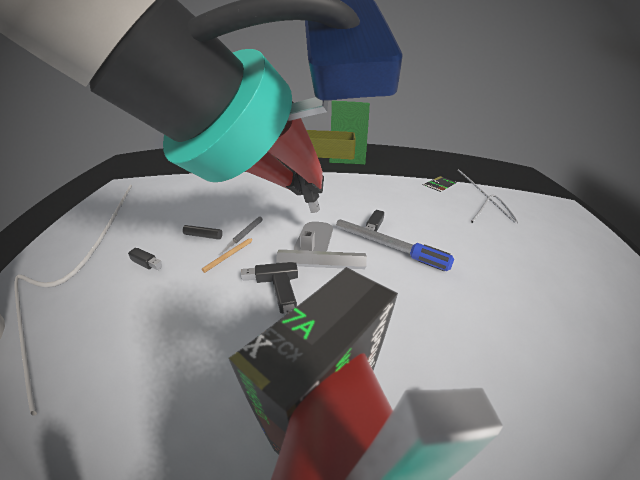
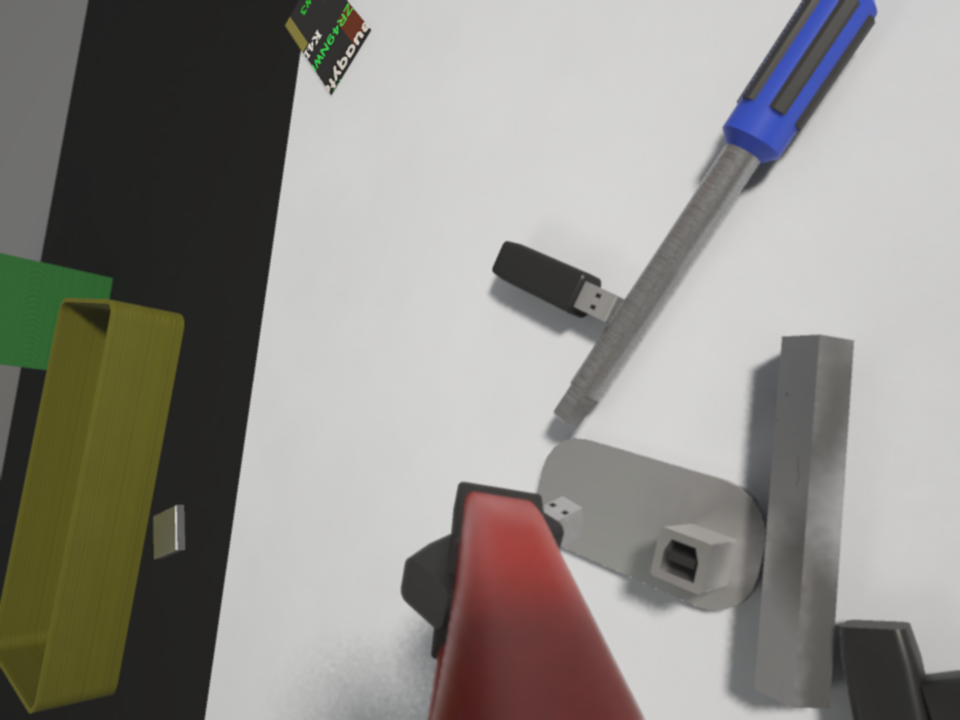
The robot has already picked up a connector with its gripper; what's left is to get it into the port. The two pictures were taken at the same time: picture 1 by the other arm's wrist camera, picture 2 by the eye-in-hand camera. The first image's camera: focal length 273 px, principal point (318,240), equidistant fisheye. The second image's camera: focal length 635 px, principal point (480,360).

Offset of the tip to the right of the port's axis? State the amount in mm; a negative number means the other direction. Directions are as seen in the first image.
+7.6
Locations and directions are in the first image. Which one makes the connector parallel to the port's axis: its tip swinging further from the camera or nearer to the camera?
Further
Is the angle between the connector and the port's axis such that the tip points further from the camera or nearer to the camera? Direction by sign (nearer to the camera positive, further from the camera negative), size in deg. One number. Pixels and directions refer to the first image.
+2
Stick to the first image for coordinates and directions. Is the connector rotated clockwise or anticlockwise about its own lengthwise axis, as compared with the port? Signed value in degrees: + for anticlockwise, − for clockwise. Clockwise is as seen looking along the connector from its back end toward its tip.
-11
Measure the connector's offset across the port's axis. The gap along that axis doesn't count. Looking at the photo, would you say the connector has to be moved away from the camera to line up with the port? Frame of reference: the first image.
No
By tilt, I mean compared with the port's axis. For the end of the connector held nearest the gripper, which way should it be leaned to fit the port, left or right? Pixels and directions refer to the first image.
right
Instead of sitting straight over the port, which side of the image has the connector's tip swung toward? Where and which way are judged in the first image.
Right
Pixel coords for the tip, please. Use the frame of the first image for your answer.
(315,210)
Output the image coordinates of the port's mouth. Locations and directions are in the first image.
(307,233)
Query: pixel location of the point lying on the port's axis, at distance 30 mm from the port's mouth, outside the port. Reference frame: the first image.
(307,203)
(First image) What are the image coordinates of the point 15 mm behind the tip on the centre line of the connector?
(311,196)
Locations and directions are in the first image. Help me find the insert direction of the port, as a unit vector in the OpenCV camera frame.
[-0.02, 0.84, 0.55]
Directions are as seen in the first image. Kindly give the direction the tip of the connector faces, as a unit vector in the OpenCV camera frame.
[0.25, 0.83, 0.50]
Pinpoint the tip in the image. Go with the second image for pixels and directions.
(569,514)
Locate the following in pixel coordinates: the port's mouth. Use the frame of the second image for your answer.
(680,559)
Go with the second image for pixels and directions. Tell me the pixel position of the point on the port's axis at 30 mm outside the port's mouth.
(614,573)
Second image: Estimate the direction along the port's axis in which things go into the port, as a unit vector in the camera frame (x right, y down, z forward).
[0.65, 0.15, 0.75]
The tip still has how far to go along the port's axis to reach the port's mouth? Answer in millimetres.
12.0 mm
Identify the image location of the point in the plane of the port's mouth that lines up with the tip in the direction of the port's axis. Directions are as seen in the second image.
(595,513)
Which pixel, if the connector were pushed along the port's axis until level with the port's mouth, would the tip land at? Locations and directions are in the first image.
(315,221)
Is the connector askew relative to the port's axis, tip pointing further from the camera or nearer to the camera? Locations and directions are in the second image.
Nearer
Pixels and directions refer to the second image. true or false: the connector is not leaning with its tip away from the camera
true
